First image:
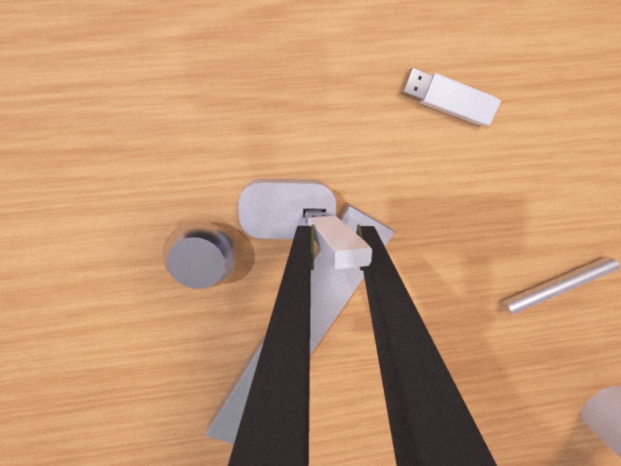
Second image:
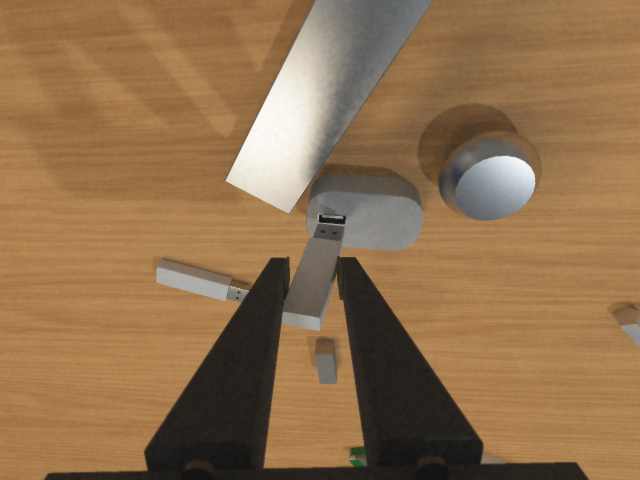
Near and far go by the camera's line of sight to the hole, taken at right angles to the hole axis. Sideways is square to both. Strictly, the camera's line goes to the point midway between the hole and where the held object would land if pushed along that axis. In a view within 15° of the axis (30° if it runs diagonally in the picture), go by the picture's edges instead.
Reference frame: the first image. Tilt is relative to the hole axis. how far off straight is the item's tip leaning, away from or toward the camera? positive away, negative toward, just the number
-3°

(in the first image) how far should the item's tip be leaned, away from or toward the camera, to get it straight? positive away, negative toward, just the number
+3°

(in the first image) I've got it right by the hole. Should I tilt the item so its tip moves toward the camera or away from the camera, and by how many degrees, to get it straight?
Tip away from the camera, 3°

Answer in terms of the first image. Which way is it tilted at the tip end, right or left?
left
